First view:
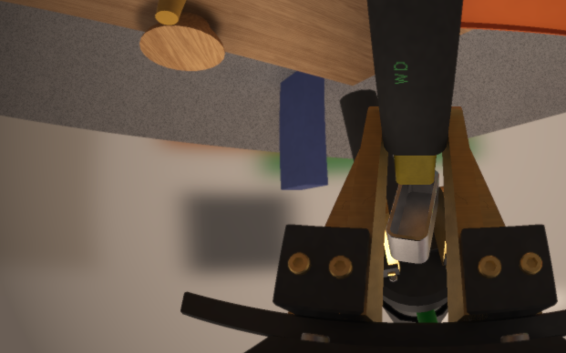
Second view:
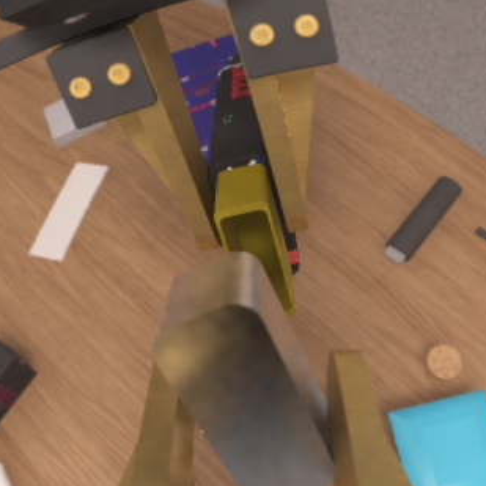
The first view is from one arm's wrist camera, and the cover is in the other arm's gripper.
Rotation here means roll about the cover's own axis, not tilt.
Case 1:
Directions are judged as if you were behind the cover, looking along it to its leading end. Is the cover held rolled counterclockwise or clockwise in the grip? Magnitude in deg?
Counterclockwise, 22°

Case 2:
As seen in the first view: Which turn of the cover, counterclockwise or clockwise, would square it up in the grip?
Counterclockwise
